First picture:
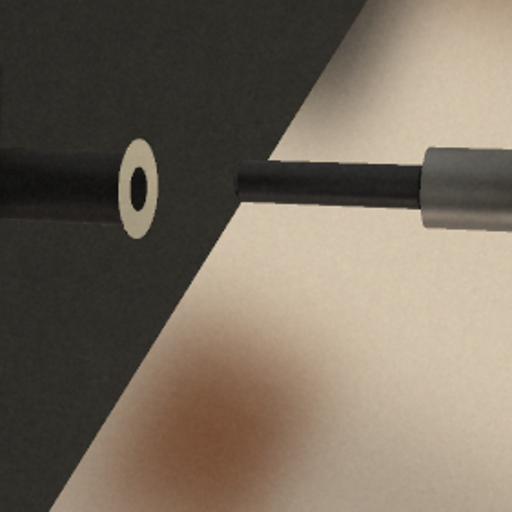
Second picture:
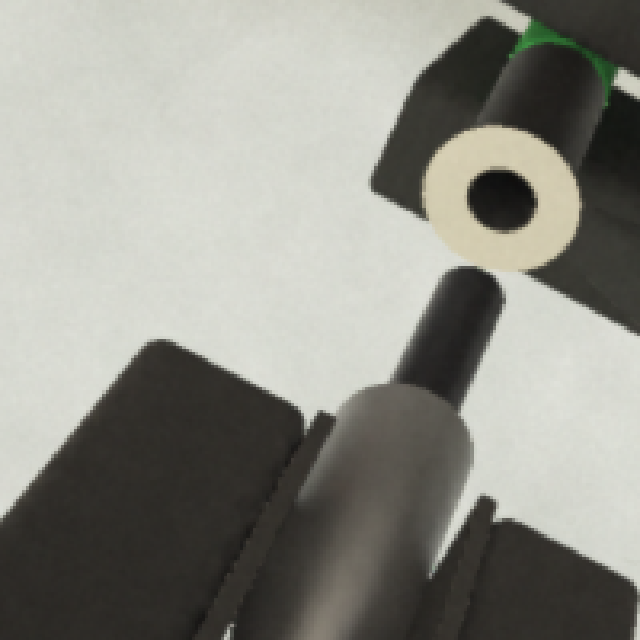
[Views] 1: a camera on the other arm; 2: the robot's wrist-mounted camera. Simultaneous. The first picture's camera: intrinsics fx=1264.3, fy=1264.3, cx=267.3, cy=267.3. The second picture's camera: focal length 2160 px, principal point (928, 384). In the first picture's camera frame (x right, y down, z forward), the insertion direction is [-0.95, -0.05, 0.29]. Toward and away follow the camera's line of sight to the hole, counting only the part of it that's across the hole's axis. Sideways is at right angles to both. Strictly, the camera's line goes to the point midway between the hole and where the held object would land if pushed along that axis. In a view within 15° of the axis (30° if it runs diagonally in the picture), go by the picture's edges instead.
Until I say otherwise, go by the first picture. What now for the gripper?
Shift the held part 1.1 mm toward the bottom of the picture and 0.6 mm away from the viewer. Then push it straight in.
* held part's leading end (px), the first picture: (238, 180)
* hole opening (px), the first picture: (138, 188)
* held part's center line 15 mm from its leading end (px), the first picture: (394, 186)
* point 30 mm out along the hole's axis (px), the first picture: (446, 200)
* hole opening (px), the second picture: (501, 200)
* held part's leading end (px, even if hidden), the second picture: (472, 292)
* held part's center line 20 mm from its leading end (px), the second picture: (392, 467)
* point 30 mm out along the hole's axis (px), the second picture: (388, 440)
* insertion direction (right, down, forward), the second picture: [0.01, -0.47, 0.88]
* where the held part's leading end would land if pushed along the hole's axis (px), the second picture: (505, 219)
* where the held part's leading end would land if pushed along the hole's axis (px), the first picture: (136, 177)
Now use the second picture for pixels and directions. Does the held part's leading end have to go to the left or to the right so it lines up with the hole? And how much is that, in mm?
0.7 mm left
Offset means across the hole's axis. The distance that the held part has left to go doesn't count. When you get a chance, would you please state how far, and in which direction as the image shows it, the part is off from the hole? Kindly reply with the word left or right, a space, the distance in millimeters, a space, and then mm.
right 0.7 mm
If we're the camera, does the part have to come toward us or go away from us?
toward us
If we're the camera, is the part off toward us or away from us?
away from us
